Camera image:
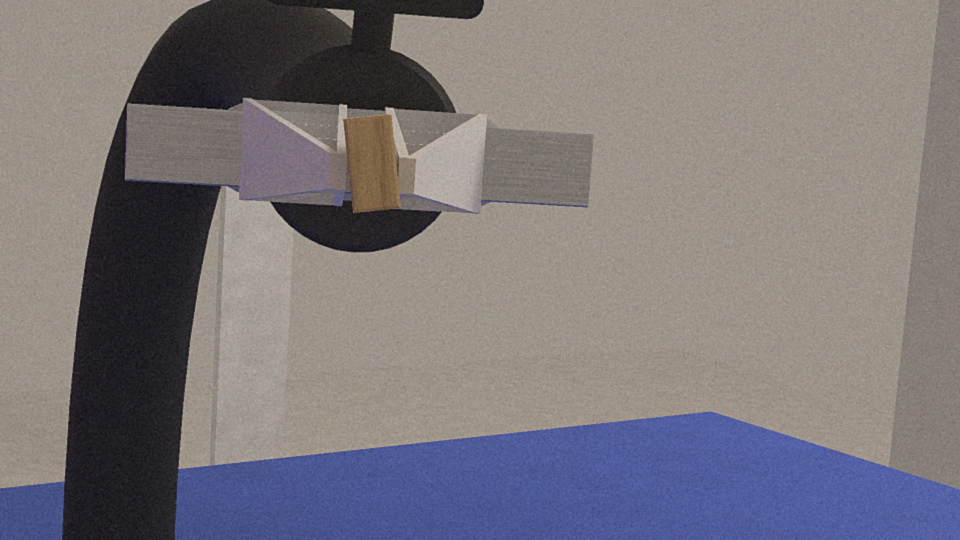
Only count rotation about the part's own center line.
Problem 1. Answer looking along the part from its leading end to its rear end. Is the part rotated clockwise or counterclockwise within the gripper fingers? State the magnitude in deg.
Counterclockwise, 9°
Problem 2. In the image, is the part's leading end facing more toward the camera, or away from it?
Toward
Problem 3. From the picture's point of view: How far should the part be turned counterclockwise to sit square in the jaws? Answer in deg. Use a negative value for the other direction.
-9
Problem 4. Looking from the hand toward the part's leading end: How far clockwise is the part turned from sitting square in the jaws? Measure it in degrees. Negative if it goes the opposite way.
+9
